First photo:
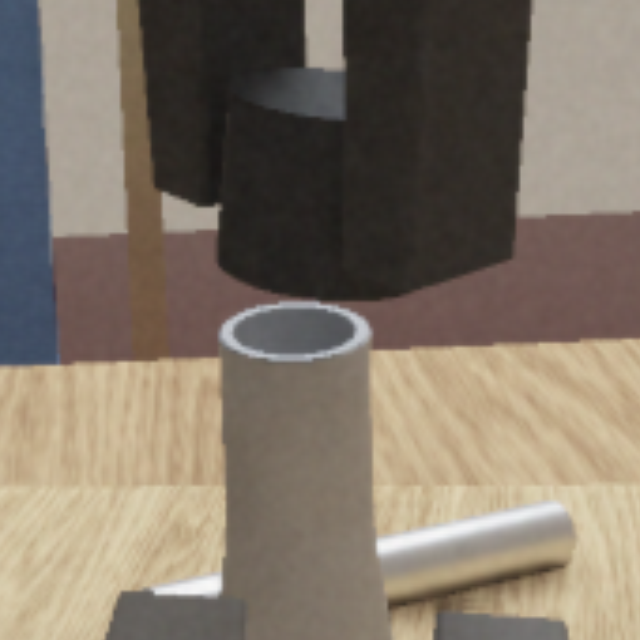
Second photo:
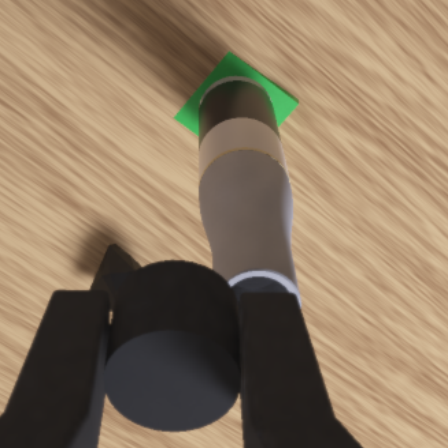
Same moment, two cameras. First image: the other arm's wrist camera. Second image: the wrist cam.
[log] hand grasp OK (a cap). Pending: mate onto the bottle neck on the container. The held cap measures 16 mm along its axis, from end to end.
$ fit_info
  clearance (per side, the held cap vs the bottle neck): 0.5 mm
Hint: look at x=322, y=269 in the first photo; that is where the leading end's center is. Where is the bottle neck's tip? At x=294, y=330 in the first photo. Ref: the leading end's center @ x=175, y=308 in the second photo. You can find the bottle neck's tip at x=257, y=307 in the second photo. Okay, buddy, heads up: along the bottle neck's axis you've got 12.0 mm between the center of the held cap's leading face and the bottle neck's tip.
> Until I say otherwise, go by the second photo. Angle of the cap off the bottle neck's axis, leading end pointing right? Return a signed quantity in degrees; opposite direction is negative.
1

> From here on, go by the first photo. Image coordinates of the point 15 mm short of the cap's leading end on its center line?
x=337, y=100

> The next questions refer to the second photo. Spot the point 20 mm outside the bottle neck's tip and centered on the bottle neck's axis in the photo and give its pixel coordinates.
x=265, y=381

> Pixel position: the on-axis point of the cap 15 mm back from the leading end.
x=172, y=379

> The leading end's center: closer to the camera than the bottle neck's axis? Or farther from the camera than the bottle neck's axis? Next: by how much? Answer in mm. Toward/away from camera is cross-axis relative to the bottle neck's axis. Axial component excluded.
closer, 7.8 mm

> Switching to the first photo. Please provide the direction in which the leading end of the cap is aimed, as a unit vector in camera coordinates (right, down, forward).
[-0.07, 0.93, 0.35]

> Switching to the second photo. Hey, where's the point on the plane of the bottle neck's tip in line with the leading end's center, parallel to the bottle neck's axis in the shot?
x=177, y=268

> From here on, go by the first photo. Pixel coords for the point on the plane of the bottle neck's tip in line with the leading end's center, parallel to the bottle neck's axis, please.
x=324, y=394

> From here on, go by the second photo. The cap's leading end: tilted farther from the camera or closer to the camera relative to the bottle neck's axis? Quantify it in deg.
closer, 8°
